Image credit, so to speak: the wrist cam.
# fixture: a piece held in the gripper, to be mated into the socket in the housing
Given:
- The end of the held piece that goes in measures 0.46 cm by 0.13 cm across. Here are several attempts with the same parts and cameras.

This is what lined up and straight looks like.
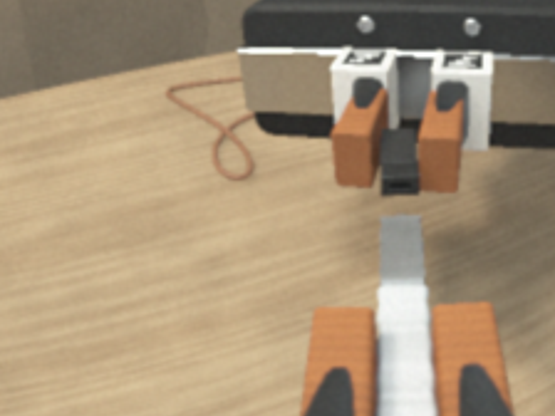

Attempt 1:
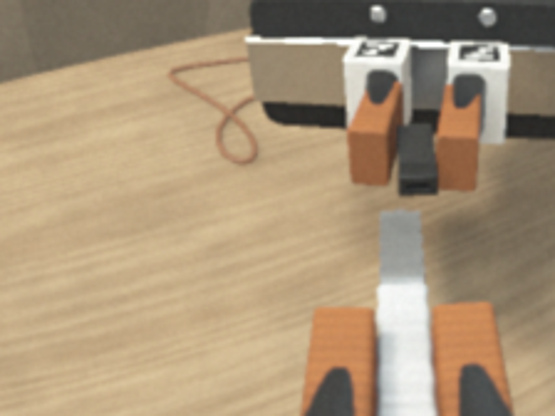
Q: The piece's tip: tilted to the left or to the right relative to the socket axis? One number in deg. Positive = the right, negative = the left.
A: 0
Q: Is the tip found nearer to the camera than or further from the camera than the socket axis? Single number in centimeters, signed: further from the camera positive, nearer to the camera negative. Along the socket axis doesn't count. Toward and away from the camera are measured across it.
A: -0.03
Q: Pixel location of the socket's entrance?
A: [418, 186]
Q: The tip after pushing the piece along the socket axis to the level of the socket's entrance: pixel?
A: [399, 186]

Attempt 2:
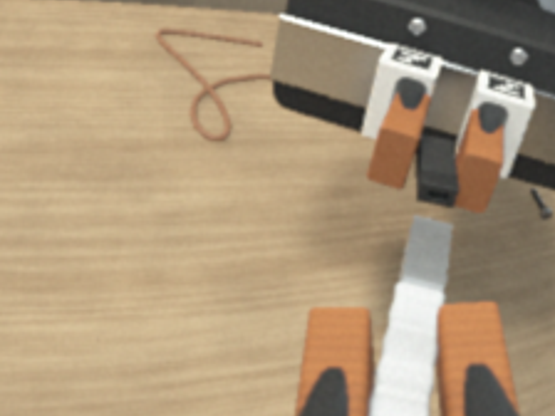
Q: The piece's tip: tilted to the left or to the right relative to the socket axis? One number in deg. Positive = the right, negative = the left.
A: 7
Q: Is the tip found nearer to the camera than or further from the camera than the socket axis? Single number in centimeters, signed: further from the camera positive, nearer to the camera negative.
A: -0.10
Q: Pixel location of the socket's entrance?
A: [438, 195]
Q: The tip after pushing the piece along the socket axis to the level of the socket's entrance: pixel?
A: [430, 193]
